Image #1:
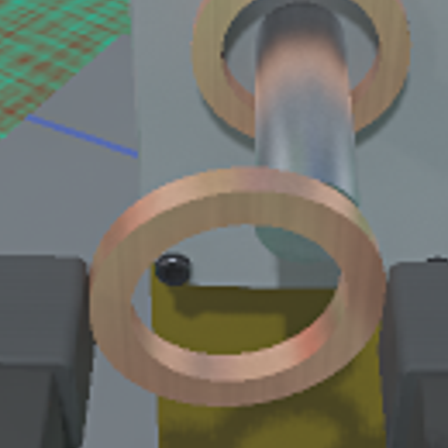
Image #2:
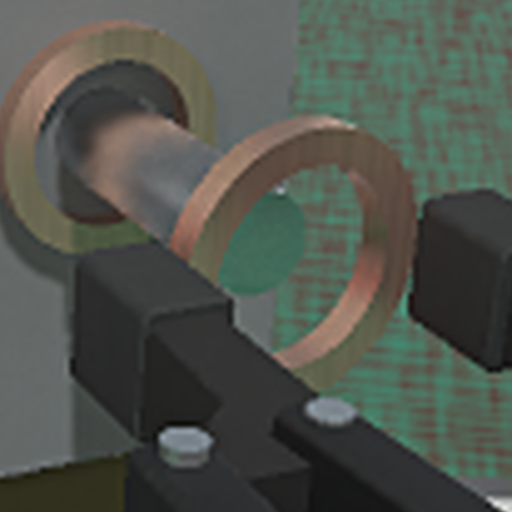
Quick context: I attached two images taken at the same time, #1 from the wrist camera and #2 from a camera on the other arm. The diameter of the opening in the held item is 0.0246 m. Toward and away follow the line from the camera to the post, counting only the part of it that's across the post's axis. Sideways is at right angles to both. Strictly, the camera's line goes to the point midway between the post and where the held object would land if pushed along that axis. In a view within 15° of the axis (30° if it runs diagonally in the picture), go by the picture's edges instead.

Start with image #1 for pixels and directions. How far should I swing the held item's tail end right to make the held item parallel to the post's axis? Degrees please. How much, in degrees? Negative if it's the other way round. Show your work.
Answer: Leading end at [235, 281]
10 mm back along its center line: [244, 343]
If it were straight, that would be at [234, 343]
The difference has a component of 10.9 px right
At about 9.11 px/mm, that's 10.9 / 9.11 = 1.2 mm
Its tail end leans asin(1.2 / 10) = 7° that way, so its leading end points left
Answer: -7

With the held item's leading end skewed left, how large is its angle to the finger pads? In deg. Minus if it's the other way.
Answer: 7

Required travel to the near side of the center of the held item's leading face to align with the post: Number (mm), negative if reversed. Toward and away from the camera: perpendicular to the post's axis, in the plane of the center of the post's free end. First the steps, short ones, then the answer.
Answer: Image #1: leading end at [235, 281], post at [308, 223]
Image #2: leading end at [279, 257], post at [258, 243]
Let g be the gap along the axis, d the offset away from image #1's camera, and s the offset to the right in image #1
s ≈ -9.0 mm
In image #1 it looks 6.4 mm out along the axis: 0.64 g + 0.76 d + 0.03 s = 6.4
In image #2 it looks -0.1 mm across the axis (down is positive): 0.78 d - 0.63 s = -0.1
Solving: g = 19.2 mm, d = -7.4 mm
Answer: -7.4

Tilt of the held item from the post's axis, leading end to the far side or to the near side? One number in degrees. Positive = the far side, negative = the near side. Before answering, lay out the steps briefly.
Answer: Leading end at [235, 281]
10 mm back along its center line: [244, 343]
If it were straight, that would be at [234, 343]
The difference has a component of 0.7 px to the far side
At about 6.37 px/mm, that's 0.7 / 6.37 = 0.1 mm
Its tail end leans asin(0.1 / 10) = 1° that way, so its leading end points to the near side
Answer: -1
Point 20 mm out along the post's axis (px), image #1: [312, 331]
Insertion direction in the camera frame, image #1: [0.01, -0.70, 0.72]
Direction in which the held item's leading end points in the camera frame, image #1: [-0.11, -0.70, 0.71]
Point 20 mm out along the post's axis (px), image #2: [347, 304]
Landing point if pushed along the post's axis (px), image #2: [197, 201]
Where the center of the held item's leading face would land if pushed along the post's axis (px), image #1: [237, 179]
